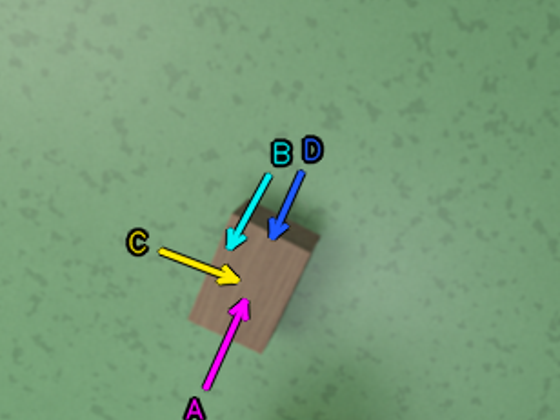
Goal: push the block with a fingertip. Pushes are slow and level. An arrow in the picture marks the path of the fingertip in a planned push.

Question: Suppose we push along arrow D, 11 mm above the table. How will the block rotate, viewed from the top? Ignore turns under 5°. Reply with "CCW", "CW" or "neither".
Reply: neither

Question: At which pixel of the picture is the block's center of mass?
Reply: [254, 277]

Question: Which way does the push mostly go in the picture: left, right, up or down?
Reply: down

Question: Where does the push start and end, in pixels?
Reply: From [301, 173] to [272, 236]
